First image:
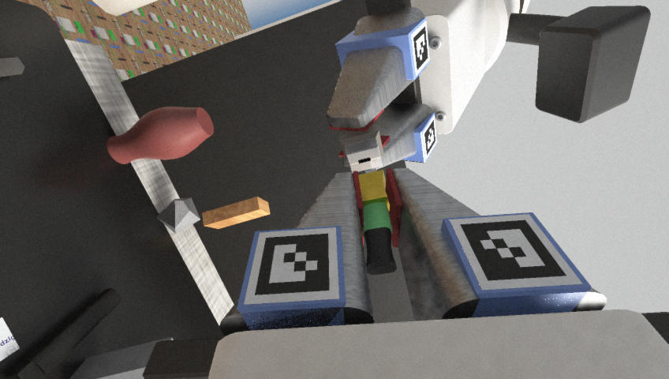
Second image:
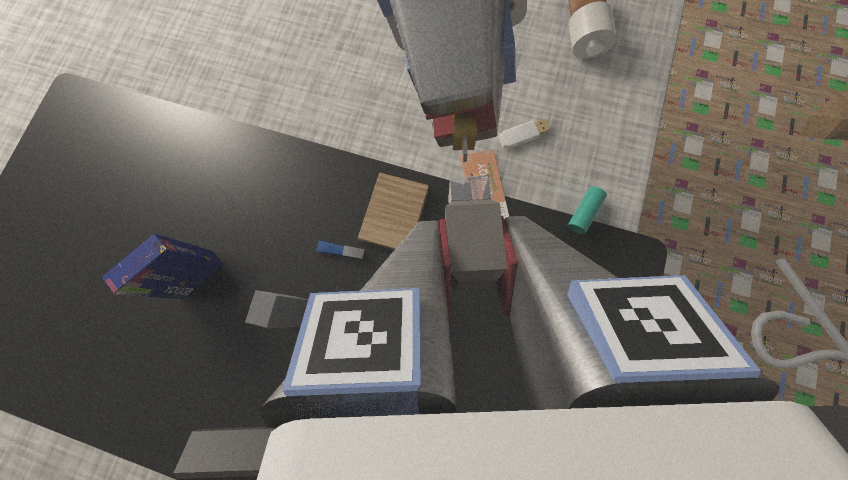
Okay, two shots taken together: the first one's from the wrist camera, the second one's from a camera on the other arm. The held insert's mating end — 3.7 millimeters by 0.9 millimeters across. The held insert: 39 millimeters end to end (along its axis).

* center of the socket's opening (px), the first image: (364, 160)
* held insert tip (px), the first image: (371, 170)
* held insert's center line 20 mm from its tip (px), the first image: (375, 211)
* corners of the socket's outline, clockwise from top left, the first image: (358, 160), (369, 157), (370, 160), (359, 163)
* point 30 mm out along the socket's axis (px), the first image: (374, 221)
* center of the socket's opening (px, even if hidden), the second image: (467, 186)
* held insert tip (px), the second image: (465, 158)
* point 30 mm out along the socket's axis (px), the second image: (458, 82)
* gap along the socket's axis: 6.7 mm
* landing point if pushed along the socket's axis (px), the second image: (467, 183)
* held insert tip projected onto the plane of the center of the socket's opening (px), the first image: (369, 159)
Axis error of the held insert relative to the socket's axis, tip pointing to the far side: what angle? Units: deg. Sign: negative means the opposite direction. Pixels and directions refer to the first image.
2
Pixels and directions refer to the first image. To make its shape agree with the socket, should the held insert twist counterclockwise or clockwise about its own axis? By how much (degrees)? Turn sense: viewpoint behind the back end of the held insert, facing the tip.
0°
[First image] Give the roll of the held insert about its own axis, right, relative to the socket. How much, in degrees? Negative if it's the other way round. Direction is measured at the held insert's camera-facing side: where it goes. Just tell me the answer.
0
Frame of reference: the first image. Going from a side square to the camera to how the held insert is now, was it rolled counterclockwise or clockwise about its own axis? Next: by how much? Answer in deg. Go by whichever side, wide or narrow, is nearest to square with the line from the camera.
counterclockwise, 7°
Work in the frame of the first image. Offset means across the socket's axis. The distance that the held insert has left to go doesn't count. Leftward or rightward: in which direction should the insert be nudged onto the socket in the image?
Leftward
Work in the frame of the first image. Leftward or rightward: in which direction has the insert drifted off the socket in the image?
Rightward
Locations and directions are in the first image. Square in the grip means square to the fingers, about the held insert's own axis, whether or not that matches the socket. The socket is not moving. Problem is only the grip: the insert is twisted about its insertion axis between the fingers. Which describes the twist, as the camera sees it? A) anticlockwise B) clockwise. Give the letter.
A
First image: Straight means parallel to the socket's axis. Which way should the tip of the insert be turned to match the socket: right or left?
Left
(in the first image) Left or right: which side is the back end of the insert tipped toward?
Left
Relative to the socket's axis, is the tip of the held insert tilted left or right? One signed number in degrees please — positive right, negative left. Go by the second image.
-2
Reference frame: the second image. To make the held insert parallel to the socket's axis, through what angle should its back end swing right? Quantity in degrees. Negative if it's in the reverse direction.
-2
